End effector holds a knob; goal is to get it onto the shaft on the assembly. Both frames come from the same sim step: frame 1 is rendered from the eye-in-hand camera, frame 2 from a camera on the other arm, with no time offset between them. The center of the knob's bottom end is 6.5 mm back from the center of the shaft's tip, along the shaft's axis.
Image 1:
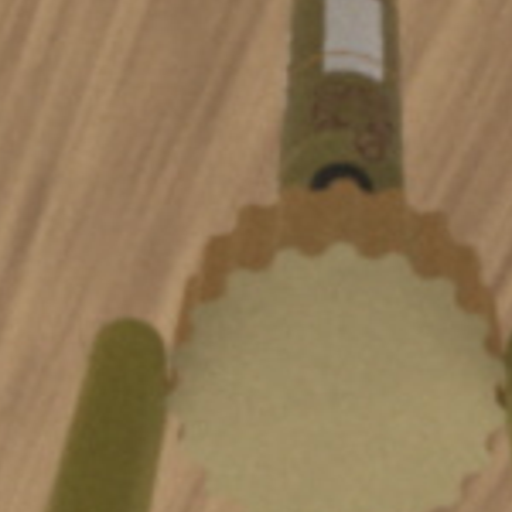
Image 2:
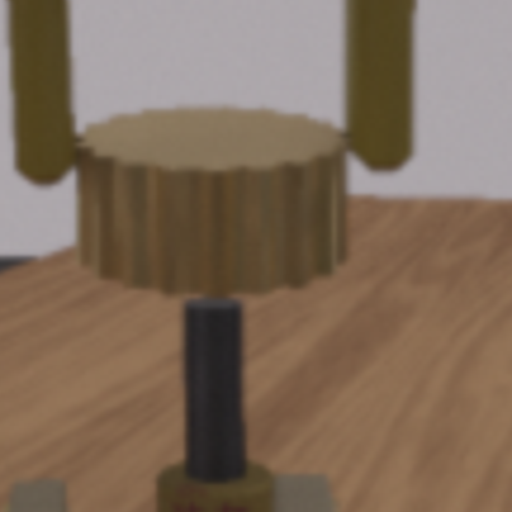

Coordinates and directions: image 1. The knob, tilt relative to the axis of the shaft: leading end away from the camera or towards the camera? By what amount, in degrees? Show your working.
If it were straight, the knob would be seen about 37° from end-on
It's seen about 28° from end-on
Its rear end leans 37 - 28 = 9° towards the camera, so its leading end points away from the camera
Answer: away, 9°
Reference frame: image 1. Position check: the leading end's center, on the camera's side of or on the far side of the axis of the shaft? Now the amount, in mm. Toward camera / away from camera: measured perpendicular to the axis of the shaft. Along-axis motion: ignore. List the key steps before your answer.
Image 1: leading end at [338, 324], shaft at [338, 298]
Image 2: leading end at [211, 252], shaft at [212, 302]
Let g be the gap along the axis, d the offset away from image 1's camera, and s the offset to the right in image 1
s ≈ 0.0 mm
In image 1 it looks 2.6 mm out along the axis: 0.6 g + 0.8 d = 2.6
In image 2 it looks 6.1 mm out along the axis: 0.98 g + 0.19 d - 0.01 s = 6.1
Solving: g = 6.5 mm, d = -1.7 mm
Answer: camera's side, 1.7 mm
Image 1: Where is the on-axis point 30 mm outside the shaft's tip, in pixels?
[335, 491]
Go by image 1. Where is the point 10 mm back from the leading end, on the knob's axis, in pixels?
[337, 372]
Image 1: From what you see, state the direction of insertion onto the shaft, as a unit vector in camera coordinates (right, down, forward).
[0.01, -0.48, 0.88]
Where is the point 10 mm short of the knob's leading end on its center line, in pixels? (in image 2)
[211, 174]
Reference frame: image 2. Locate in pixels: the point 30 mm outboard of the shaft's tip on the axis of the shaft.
[207, 61]
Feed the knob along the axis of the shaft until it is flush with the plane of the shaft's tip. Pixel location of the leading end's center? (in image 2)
[212, 304]
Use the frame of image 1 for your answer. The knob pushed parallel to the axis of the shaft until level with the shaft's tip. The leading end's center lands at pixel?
[339, 287]
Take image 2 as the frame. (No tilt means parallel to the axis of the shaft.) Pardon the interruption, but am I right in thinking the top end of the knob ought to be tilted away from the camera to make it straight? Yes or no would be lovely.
Yes
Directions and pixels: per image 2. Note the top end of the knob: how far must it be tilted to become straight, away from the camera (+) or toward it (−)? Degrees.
9°
